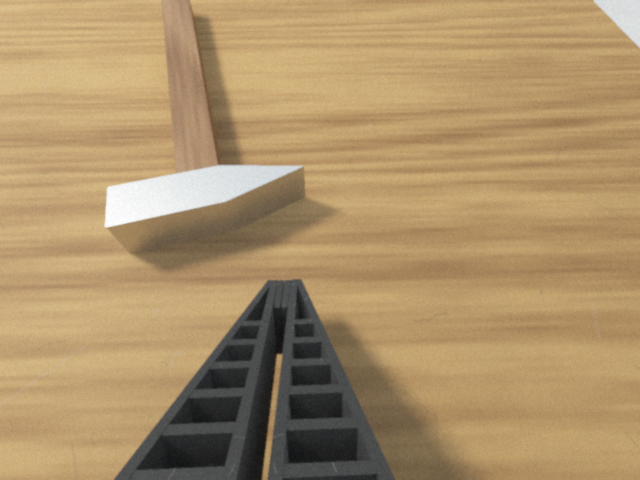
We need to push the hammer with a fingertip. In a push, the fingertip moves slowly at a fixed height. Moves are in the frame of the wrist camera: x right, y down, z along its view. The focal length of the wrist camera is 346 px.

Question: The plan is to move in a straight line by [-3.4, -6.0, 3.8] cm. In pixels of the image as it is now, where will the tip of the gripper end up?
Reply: [220, 158]

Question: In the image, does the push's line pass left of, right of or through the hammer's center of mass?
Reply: Right of it

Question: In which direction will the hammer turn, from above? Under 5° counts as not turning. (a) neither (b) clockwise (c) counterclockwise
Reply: c
